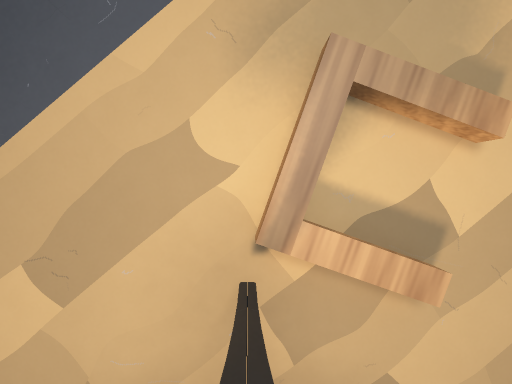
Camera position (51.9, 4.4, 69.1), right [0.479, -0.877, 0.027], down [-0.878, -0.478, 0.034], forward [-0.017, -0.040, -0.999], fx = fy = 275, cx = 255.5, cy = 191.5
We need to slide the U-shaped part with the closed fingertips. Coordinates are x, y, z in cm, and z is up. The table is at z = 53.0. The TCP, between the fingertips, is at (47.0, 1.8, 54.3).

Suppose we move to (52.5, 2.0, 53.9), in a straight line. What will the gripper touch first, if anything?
The U-shaped part
